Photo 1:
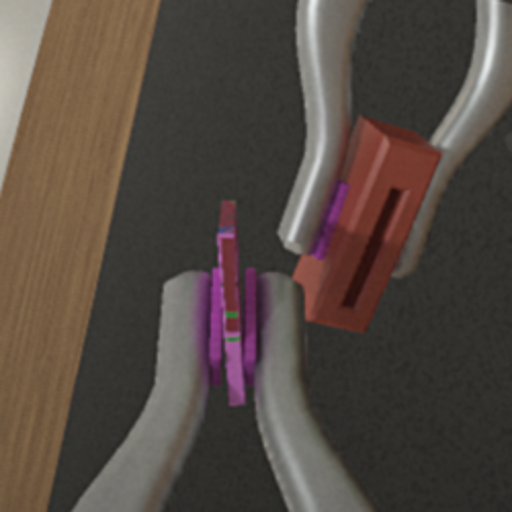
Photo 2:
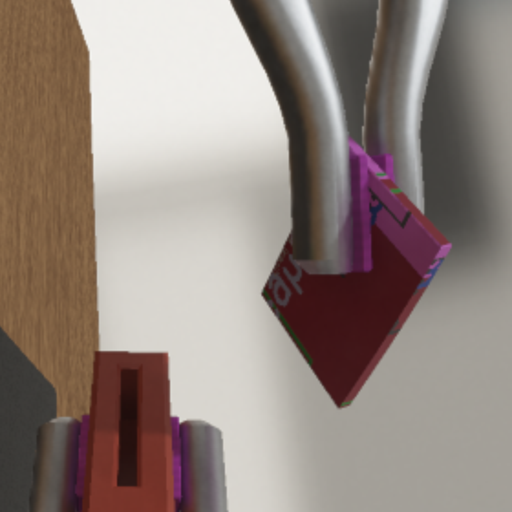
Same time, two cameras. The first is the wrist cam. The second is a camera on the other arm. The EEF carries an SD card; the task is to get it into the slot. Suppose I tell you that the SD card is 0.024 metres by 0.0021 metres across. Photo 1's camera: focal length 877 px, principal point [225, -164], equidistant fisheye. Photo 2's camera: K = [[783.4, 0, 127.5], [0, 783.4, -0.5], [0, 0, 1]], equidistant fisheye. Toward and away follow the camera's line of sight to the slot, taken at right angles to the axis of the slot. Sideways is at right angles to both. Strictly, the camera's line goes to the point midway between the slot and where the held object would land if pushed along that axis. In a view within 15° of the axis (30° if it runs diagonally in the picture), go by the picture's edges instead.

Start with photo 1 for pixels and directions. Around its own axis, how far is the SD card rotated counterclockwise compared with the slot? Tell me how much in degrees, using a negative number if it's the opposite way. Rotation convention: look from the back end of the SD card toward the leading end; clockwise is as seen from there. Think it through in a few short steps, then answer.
Across its leading end, its midline runs from [226, 270] to [239, 269]
Matched to the slot, that would run from [227, 268] to [239, 272]
So it's rolled about 24° counterclockwise
Final answer: +24
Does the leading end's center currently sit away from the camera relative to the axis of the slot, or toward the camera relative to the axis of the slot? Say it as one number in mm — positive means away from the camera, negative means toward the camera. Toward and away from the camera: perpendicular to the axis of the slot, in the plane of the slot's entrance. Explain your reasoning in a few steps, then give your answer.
Photo 1: leading end at [233, 270], slot at [373, 251]
Photo 2: leading end at [302, 348], slot at [128, 420]
Let g be the gap along the axis, d the offset away from photo 1's camera, and s the offset to the right in photo 1
s ≈ -22.3 mm
In photo 1 it looks -11.6 mm out along the axis: 0.5 g + 0.86 d + 0.12 s = -11.6
In photo 2 it looks 25.8 mm across the axis (right is positive): -0.76 d - 0.65 s = 25.8
Solving: g = 7.7 mm, d = -14.9 mm
Final answer: -14.9
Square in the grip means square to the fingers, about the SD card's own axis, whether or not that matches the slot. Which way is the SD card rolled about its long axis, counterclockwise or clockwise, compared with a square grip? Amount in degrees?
counterclockwise, 5°
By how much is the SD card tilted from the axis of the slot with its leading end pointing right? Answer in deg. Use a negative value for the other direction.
+2
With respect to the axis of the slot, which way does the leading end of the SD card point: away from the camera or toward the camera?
away
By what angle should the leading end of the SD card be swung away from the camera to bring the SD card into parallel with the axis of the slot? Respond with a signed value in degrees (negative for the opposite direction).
-15
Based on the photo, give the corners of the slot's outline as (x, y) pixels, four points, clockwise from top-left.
[393, 188], [406, 192], [354, 310], [341, 307]
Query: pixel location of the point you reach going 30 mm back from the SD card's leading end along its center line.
[232, 319]
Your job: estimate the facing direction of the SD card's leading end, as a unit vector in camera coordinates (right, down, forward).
[0.01, 0.26, 0.96]
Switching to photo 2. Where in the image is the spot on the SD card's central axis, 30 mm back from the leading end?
[384, 197]
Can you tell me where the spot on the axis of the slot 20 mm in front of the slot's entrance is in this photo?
[130, 318]
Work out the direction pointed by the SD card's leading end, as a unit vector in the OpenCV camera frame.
[-0.23, 0.89, 0.40]
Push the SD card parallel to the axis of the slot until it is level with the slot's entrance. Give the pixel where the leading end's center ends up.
[296, 385]
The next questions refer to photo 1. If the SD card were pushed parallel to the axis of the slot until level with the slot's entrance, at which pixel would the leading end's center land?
[226, 251]
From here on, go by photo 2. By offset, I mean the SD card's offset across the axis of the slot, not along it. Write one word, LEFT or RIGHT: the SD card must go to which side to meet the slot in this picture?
LEFT
